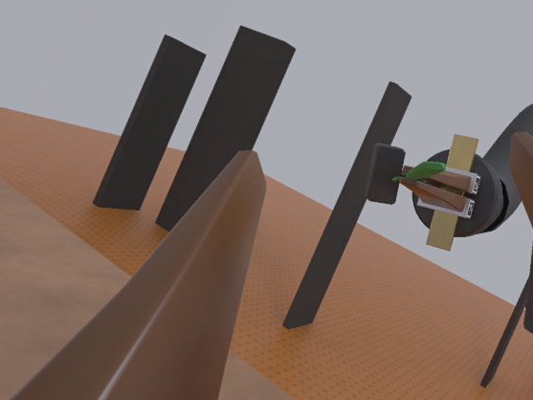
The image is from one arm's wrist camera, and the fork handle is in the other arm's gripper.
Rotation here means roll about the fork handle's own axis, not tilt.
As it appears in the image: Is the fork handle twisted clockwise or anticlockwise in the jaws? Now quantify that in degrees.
10 degrees anticlockwise
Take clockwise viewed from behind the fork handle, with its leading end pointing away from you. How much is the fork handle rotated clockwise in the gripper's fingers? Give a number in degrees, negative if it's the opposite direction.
10
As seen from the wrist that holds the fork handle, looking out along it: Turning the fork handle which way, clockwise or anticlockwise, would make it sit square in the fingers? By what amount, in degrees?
10 degrees anticlockwise
